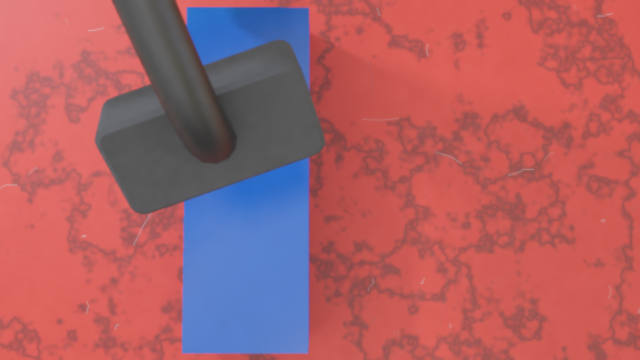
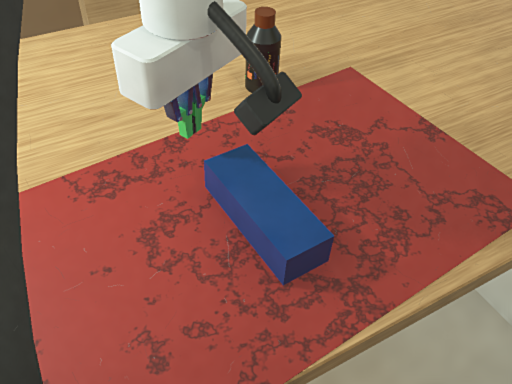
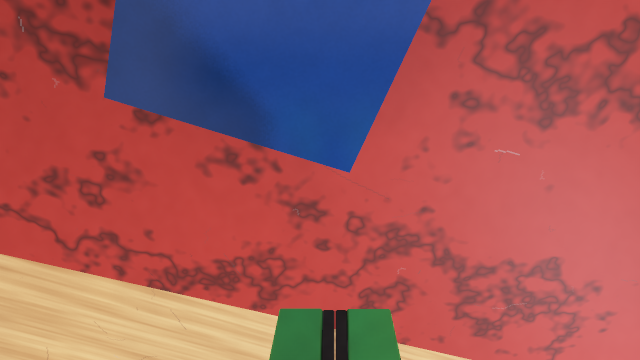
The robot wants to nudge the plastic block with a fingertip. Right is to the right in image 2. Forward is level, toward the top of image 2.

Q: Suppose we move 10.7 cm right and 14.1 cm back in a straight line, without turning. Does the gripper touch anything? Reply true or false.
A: false
